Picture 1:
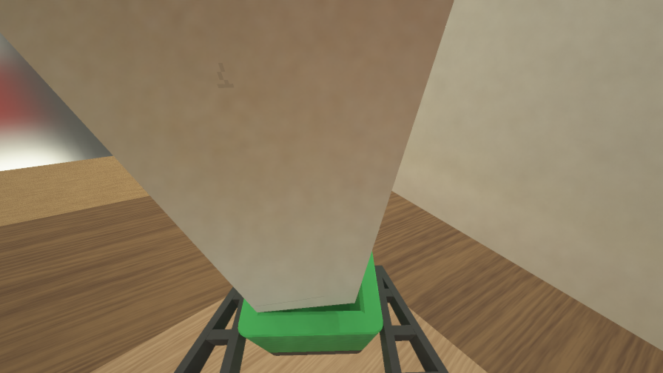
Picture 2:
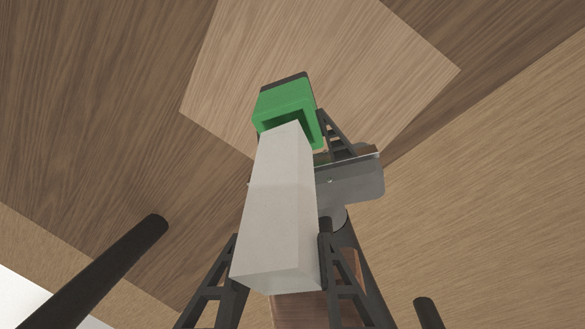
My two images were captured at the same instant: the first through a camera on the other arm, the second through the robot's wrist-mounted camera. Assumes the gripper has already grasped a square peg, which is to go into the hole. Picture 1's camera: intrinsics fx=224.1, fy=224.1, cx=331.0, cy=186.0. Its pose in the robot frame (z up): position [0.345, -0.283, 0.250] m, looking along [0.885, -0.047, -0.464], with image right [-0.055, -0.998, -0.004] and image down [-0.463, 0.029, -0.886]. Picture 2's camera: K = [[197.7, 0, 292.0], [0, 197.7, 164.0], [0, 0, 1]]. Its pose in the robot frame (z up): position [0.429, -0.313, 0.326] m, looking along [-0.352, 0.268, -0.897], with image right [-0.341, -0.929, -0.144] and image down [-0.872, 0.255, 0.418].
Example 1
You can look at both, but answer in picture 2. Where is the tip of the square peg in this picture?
(287, 141)
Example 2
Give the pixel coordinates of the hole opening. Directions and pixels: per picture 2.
(289, 133)
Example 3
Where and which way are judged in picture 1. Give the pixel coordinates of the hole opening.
(313, 262)
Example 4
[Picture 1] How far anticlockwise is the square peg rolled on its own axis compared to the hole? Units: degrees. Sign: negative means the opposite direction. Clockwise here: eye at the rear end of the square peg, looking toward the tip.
4
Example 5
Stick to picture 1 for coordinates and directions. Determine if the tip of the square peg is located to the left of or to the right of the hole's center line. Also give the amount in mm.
2.2 mm left
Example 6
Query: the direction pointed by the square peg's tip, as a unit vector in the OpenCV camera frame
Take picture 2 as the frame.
[0.02, -0.70, 0.72]
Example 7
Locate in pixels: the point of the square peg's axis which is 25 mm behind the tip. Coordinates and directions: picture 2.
(285, 166)
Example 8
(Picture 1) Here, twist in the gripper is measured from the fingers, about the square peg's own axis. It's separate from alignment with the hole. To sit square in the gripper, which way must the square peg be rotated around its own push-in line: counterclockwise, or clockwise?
It must be rotated clockwise, by 24 degrees.
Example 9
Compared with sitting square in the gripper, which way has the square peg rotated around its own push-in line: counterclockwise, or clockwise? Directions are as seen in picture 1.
It has rotated counterclockwise, by 24 degrees.
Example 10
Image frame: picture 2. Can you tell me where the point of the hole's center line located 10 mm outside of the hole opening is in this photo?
(288, 142)
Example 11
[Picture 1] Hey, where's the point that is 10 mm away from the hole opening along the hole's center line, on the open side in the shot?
(311, 248)
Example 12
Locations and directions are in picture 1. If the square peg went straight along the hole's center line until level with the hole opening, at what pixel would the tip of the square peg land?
(307, 268)
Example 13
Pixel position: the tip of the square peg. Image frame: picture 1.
(305, 260)
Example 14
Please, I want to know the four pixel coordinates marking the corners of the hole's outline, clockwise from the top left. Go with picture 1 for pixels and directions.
(275, 225), (352, 224), (361, 309), (261, 311)
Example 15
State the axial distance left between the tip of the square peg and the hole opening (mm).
5.7
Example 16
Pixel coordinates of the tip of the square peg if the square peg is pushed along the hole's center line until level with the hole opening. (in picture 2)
(287, 136)
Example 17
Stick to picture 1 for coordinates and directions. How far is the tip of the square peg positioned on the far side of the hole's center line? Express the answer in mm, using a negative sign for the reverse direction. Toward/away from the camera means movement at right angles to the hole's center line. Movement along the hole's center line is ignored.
-1.5
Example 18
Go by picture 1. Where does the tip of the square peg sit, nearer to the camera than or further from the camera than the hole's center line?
nearer
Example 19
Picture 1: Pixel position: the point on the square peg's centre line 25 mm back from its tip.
(298, 214)
